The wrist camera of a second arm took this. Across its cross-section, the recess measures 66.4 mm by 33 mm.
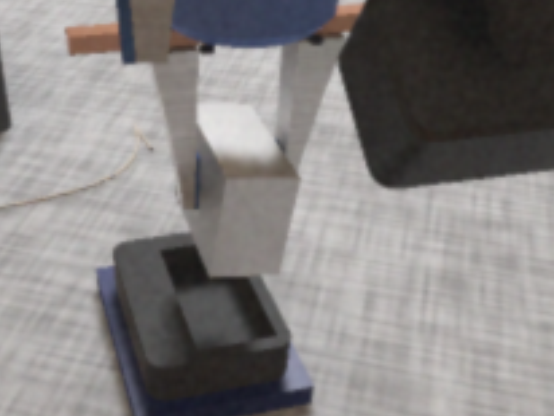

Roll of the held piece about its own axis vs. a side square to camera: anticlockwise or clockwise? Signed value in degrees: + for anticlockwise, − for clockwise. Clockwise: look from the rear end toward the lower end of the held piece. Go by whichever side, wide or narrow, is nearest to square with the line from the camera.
20
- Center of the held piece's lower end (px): (223, 232)
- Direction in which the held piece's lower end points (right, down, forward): [-0.12, 0.79, 0.60]
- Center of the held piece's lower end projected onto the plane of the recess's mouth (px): (220, 298)
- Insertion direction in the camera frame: [-0.01, 0.75, 0.66]
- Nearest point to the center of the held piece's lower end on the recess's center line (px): (217, 224)

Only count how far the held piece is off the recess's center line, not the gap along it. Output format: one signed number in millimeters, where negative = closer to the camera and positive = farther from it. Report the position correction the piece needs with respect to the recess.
5

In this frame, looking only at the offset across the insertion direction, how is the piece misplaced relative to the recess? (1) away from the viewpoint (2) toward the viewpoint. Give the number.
2
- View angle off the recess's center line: 50°

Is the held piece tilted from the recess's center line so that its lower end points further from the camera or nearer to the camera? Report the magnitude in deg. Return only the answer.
5° nearer
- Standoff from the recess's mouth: 34 mm
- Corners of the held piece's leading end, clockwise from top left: (175, 195), (233, 195), (276, 275), (210, 277)

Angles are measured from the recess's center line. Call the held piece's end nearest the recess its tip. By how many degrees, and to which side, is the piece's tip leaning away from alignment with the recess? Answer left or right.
6 degrees, left

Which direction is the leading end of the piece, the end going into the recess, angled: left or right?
left
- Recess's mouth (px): (214, 290)
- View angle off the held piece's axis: 59°

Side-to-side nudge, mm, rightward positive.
-2 mm
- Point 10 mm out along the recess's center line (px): (215, 271)
